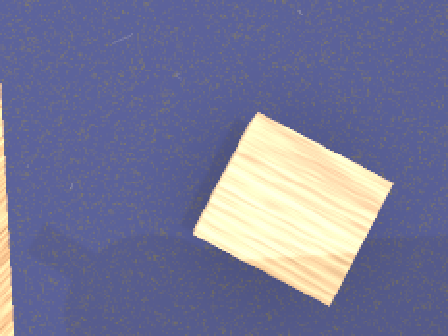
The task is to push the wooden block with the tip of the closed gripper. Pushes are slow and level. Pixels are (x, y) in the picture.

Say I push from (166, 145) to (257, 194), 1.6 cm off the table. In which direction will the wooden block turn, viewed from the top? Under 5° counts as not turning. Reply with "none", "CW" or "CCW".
none
